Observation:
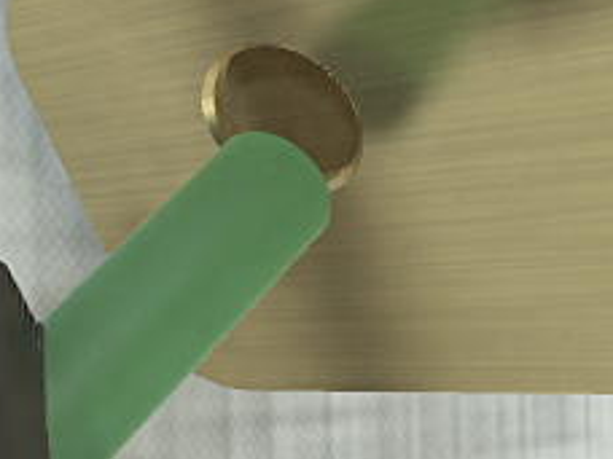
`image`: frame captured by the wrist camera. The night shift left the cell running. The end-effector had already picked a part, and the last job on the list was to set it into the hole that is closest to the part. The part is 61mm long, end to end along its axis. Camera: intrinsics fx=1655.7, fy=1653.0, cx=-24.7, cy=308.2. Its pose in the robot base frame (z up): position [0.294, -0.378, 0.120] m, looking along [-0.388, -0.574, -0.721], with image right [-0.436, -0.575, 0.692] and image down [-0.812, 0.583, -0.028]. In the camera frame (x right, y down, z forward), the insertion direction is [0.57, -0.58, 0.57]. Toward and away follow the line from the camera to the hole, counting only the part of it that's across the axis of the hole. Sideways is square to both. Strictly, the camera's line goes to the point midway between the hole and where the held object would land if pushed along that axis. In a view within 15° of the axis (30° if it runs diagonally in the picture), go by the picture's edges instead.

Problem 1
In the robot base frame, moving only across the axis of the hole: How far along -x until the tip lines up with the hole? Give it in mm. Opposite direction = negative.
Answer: -2
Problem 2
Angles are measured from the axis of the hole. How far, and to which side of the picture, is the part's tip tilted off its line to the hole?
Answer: 2.4° to the right
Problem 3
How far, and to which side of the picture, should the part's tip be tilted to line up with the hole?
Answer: 2.4° to the left
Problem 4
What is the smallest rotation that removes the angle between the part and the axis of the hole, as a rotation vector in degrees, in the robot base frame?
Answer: [2, 0, 1]
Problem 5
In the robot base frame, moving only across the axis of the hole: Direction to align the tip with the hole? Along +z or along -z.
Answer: -z
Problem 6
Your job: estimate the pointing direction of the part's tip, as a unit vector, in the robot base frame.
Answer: [-0.02, -1.00, 0.04]
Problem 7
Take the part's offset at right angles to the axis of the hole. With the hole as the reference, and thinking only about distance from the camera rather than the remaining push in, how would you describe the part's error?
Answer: Closer to the camera than the target
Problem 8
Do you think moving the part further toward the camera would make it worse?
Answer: Yes
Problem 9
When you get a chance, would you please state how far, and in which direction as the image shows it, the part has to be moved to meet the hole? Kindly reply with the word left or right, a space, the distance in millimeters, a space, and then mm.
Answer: left 3 mm
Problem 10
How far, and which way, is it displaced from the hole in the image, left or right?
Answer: 3 mm right
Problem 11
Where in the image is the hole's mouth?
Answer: [280, 121]
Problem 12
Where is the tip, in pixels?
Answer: [277, 182]
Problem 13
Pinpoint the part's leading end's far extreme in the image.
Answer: [252, 210]
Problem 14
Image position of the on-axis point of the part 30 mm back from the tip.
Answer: [79, 385]
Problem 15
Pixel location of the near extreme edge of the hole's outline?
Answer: [321, 74]
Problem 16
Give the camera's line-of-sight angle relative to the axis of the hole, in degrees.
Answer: 43.2°
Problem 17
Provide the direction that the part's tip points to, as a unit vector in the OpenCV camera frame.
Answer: [0.61, -0.56, 0.56]
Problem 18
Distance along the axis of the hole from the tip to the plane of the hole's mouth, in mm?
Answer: 8 mm
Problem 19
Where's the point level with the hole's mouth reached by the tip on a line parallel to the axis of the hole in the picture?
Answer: [318, 136]
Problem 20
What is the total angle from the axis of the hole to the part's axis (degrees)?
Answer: 2.6°
